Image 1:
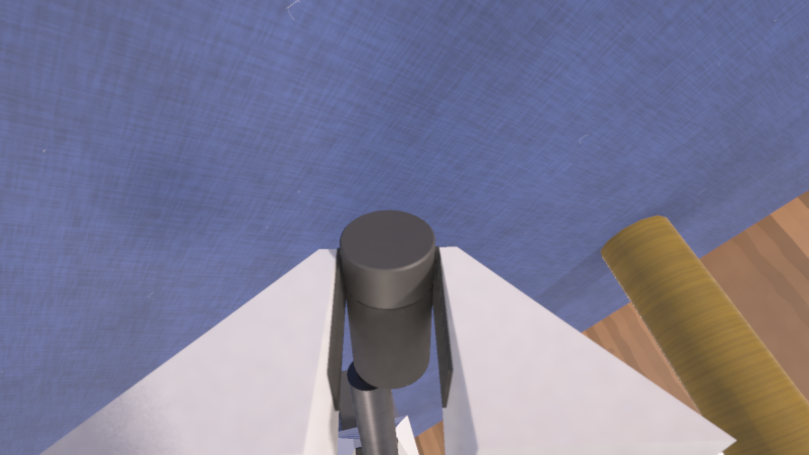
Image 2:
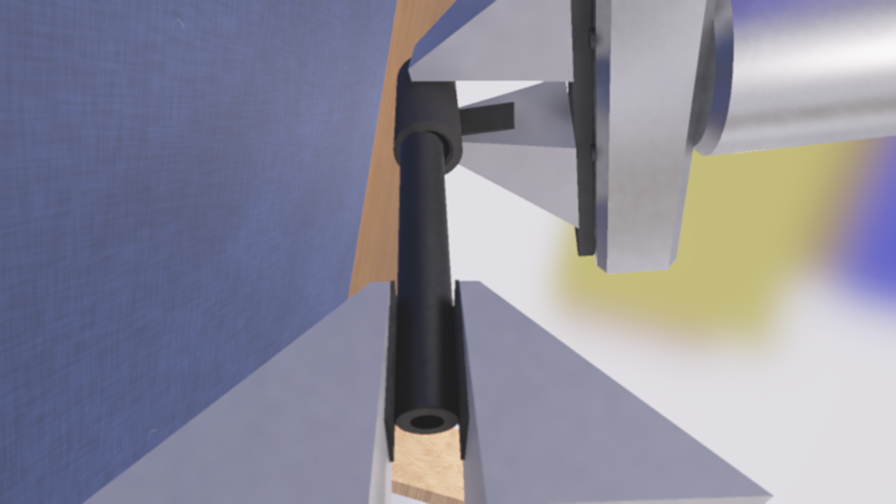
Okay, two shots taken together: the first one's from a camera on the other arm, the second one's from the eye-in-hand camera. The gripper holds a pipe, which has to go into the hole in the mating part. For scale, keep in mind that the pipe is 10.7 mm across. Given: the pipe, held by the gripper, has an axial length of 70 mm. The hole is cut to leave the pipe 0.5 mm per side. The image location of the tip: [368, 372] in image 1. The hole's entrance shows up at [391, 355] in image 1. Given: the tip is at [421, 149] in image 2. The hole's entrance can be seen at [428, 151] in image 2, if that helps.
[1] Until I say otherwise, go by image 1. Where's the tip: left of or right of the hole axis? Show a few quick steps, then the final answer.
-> Tip at [368, 372], hole at [391, 355]
Gap along the axis ≈ 7.1 mm
Pushed straight in, it lands at [366, 354]
Its miss has a component of 24.9 px left
Scale that way ≈ 4.16 px/mm
Offset = 24.9 / 4.16 = 6.0 mm
Final answer: left

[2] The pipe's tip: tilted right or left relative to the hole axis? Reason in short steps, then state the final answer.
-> Tip at [368, 372]
30 mm back along its center line: [377, 432]
If it were straight, that would be at [373, 433]
The difference has a component of 4.1 px right
At about 3.46 px/mm, that's 4.1 / 3.46 = 1.2 mm
Its back end leans asin(1.2 / 30) = 2° that way, so its tip points left
Final answer: left

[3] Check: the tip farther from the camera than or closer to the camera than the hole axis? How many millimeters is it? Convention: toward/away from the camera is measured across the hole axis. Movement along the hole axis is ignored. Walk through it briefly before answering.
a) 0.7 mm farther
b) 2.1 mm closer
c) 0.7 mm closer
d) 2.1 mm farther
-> Image 1: tip at [368, 372], hole at [391, 355]
Image 2: tip at [421, 149], hole at [428, 151]
Let g be the gap along the axis, d the offset away from image 1's camera, and s the offset to the right in image 1
s ≈ -6.0 mm
In image 1 it looks 3.8 mm out along the axis: 0.59 g - 0.81 d - 0.03 s = 3.8
In image 2 it looks -1.6 mm across the axis (right is positive): -0.99 d + 0.15 s = -1.6
Solving: g = 7.1 mm, d = 0.7 mm
Final answer: a
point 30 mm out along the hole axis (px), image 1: [393, 420]
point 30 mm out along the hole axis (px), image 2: [430, 230]
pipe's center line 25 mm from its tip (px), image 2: [423, 221]
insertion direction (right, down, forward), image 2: [-0.04, -0.72, 0.69]
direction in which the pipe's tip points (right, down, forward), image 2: [-0.05, -0.75, 0.66]
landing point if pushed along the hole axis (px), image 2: [421, 132]
